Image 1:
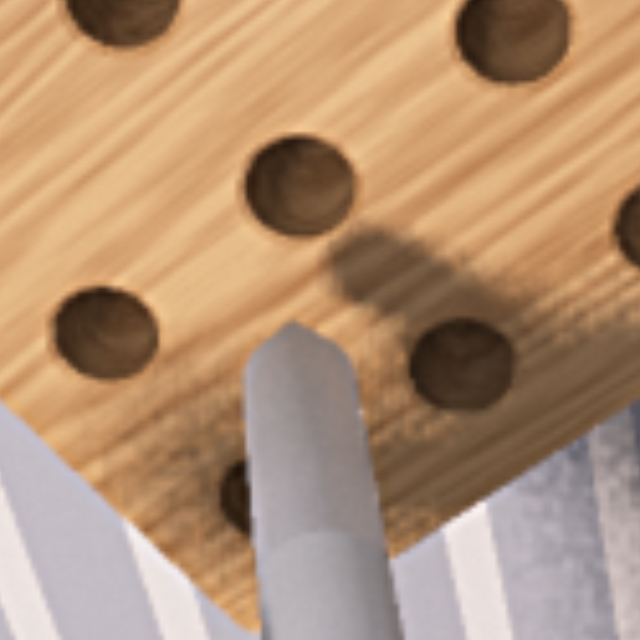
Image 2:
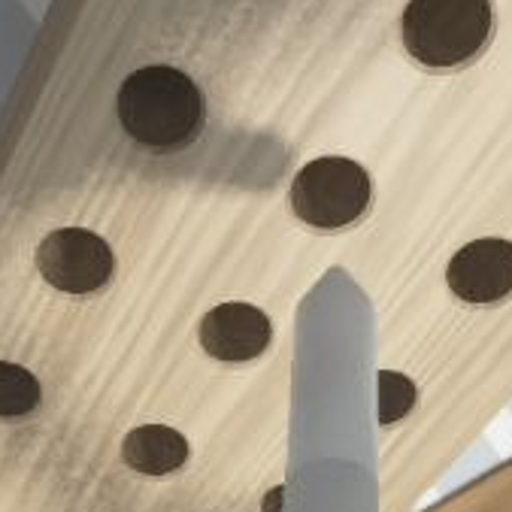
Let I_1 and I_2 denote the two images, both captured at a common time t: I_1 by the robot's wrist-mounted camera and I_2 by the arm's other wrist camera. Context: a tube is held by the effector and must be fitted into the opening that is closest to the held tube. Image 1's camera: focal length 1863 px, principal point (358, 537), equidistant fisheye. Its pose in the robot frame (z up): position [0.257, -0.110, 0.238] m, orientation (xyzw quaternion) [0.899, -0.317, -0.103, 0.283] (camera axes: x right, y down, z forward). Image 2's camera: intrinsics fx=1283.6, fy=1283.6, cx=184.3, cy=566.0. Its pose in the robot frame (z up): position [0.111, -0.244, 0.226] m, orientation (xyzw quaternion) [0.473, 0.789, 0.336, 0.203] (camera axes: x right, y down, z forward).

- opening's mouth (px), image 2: (330, 195)

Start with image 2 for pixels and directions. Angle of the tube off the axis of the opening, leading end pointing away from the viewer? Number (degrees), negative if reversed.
-1

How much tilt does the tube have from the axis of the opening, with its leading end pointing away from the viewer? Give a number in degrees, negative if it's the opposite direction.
-1
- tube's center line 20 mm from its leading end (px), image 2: (334, 362)
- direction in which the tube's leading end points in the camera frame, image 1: [-0.09, -0.57, 0.82]
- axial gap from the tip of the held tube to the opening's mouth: 27 mm
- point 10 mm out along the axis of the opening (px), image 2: (335, 229)
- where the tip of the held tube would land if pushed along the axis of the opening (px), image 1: (300, 221)
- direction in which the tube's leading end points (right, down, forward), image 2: [0.09, -0.75, 0.66]
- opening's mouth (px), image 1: (300, 191)
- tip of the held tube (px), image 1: (292, 332)
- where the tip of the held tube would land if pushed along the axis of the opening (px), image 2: (322, 175)

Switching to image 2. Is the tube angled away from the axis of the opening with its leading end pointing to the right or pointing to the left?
right

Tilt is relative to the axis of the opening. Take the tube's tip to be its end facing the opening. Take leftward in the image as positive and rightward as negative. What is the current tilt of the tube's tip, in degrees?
-5°
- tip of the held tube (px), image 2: (336, 272)
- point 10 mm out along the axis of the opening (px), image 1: (297, 228)
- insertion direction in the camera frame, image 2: [0.00, -0.72, 0.69]

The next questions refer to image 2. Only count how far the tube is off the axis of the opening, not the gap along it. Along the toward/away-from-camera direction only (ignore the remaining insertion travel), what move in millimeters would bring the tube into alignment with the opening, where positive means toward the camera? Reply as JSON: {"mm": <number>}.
{"mm": -4}

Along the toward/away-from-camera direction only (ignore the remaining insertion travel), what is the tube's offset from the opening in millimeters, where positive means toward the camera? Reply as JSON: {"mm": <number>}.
{"mm": 4}
